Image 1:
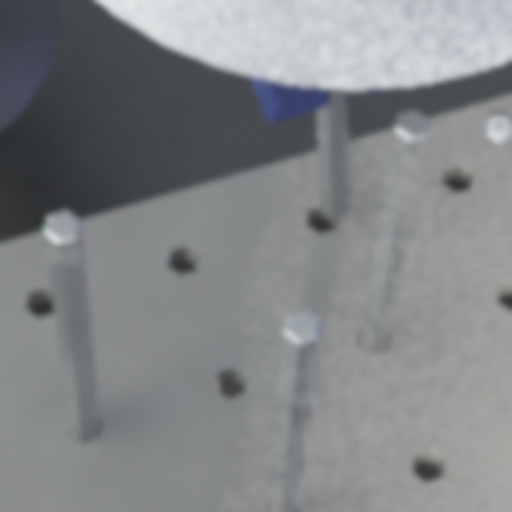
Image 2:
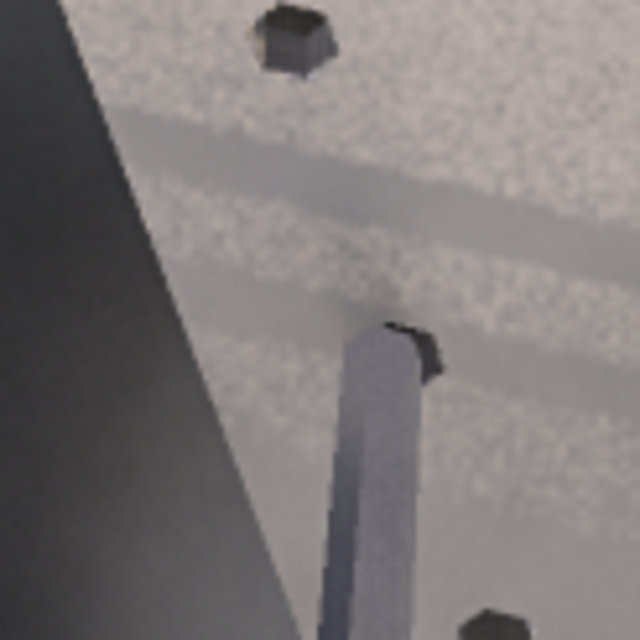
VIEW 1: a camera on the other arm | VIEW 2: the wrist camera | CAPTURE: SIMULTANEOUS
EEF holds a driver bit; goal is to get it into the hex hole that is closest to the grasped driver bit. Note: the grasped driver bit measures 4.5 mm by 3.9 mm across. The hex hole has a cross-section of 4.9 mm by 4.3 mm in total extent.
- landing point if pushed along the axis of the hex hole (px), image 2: x=383, y=332

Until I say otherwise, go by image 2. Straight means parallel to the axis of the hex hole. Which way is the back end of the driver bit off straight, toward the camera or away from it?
Away from the camera, by 4°.

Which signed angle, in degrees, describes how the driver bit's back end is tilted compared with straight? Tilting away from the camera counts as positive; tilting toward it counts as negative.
+4°
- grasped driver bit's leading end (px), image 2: x=383, y=350
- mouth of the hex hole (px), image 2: x=400, y=358
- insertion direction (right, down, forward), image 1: [0.00, 0.45, 0.89]
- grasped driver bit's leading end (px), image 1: x=334, y=209
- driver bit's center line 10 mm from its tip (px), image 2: x=372, y=529
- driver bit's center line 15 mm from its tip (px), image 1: x=333, y=150

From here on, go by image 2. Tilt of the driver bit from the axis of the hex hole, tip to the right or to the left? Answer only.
right

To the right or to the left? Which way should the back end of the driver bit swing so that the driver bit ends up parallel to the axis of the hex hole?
right
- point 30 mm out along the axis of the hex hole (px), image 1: x=335, y=106

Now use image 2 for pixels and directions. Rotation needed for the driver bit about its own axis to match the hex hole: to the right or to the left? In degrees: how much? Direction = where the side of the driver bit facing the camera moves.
0 degrees

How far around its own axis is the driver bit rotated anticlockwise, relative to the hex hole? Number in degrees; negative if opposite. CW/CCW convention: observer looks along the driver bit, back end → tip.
0
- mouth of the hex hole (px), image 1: x=322, y=219
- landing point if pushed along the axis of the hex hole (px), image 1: x=334, y=213
